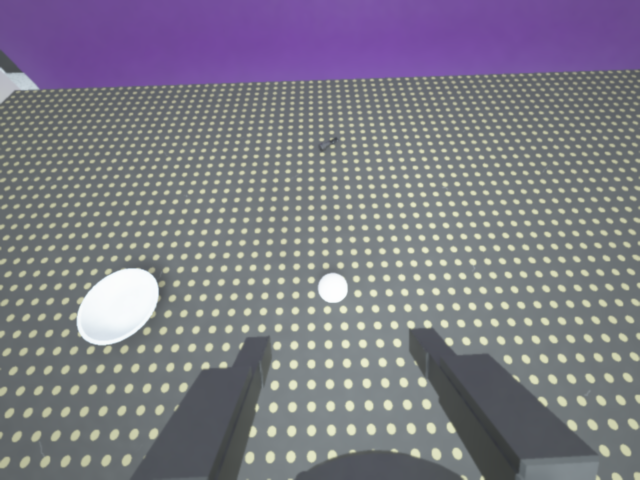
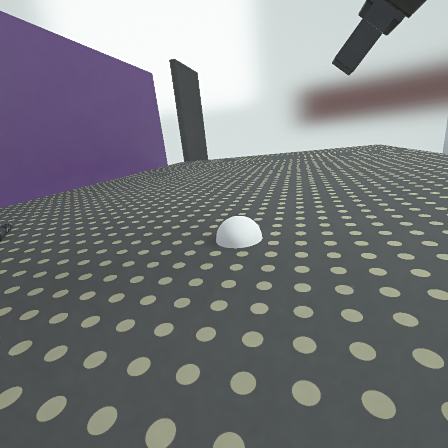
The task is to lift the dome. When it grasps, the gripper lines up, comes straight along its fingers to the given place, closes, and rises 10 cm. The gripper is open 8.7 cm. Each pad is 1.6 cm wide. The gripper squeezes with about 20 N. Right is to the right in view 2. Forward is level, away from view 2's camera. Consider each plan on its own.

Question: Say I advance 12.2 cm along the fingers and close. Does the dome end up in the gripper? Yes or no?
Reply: No

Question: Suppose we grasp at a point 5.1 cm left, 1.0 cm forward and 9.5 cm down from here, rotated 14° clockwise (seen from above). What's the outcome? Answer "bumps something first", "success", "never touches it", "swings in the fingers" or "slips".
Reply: never touches it
